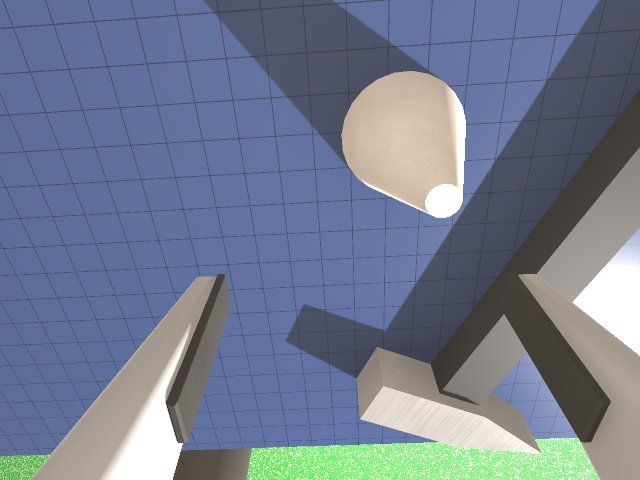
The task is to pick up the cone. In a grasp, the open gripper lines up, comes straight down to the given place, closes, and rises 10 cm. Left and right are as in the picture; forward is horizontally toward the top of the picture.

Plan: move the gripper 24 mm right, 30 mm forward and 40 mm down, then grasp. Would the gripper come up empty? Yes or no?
Yes
